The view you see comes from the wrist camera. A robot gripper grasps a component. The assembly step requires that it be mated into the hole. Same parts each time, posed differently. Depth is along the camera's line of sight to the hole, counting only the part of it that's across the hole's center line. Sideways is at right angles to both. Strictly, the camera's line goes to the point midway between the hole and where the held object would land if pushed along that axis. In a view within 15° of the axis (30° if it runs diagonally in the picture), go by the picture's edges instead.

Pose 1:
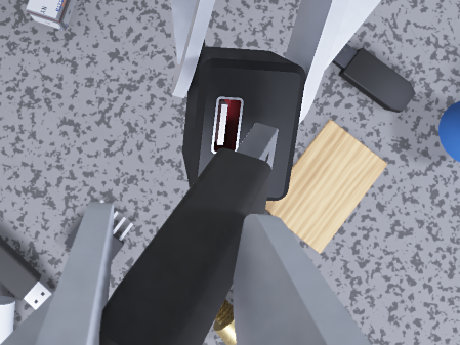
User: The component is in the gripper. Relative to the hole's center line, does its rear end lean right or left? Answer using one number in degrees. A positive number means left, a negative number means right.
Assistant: 30

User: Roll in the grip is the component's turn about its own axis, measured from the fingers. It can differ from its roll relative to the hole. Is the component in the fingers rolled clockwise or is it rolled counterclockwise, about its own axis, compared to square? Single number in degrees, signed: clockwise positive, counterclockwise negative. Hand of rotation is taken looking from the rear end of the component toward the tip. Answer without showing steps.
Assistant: -5

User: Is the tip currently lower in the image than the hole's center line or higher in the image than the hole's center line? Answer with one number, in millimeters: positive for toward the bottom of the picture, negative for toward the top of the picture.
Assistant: 0.4
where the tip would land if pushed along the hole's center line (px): (247, 128)
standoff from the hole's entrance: 14.4 mm

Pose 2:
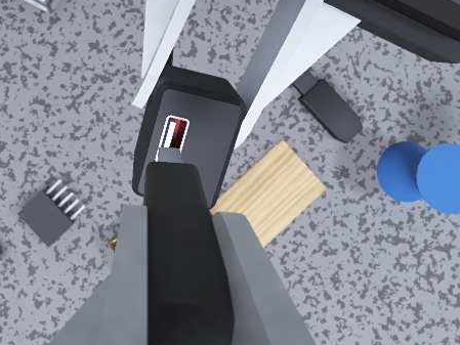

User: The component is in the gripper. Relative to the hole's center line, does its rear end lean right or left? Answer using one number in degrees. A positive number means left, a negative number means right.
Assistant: 0

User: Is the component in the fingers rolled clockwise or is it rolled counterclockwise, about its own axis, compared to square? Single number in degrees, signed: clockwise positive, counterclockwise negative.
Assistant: 0

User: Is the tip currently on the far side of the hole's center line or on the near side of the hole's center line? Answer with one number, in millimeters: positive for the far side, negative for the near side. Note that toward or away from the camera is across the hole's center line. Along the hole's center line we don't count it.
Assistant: -1.3
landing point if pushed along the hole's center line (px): (163, 137)
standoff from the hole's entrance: 22.4 mm

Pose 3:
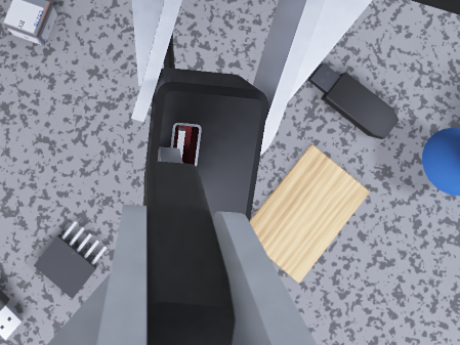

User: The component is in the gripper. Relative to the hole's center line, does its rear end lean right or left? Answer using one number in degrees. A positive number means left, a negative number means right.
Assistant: 1

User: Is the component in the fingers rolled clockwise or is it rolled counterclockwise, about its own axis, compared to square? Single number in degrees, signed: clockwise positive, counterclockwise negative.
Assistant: 1

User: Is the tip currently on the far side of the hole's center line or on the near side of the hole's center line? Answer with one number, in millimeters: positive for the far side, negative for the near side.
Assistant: 3.3
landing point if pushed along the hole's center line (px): (166, 172)
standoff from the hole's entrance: 1.2 mm

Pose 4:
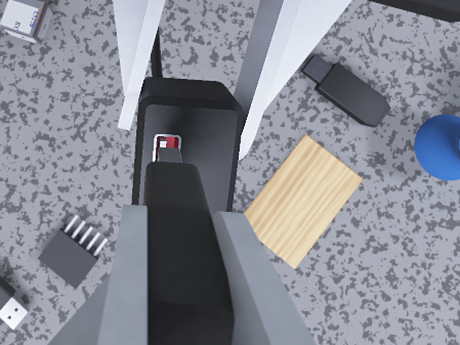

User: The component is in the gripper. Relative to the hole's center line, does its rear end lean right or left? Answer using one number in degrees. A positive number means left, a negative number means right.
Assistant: 0

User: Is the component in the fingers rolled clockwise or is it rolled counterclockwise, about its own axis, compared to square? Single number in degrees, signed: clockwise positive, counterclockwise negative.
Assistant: 0

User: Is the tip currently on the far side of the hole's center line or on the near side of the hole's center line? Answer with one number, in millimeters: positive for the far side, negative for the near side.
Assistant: 0.0
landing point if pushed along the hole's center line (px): (165, 162)
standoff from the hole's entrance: 6.4 mm

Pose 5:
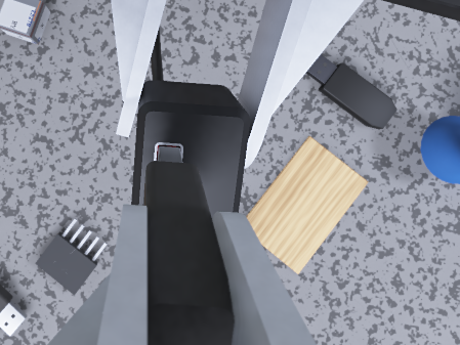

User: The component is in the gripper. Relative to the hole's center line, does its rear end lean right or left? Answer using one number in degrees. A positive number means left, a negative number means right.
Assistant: 0

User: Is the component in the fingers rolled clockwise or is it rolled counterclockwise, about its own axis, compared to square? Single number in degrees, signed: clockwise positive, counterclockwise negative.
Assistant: 0

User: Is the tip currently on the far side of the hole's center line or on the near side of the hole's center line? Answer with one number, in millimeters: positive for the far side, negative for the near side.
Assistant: 0.0
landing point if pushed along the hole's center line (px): (167, 173)
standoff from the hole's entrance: 0.2 mm

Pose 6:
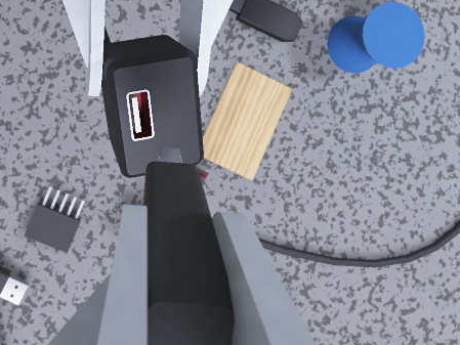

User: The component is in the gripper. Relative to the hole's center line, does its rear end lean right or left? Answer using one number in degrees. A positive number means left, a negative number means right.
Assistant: 9

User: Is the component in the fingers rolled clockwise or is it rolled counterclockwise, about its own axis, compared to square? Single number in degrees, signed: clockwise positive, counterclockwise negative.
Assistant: 0

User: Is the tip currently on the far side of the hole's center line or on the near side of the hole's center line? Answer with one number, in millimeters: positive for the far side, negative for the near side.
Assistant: 4.5
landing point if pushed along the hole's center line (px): (144, 132)
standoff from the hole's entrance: 24.1 mm

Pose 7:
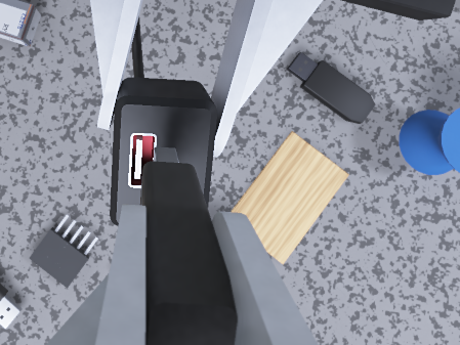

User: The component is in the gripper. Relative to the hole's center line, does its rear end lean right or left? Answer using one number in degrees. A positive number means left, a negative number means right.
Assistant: -1

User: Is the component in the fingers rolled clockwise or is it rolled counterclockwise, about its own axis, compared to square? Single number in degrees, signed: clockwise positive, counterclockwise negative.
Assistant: 0

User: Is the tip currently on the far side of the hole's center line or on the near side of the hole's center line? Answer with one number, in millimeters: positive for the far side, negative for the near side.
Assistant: -0.4
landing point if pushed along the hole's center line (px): (161, 158)
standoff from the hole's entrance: 9.1 mm

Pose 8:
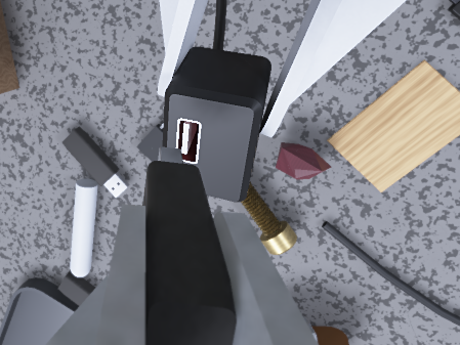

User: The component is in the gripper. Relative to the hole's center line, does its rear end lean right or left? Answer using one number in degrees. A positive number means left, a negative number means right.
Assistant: -11

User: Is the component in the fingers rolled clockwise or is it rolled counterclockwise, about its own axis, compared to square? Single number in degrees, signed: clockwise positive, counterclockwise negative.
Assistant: 3

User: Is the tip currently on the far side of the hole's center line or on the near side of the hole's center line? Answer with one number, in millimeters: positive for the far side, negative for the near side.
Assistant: -5.9
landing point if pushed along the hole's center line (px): (189, 122)
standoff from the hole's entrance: 20.2 mm
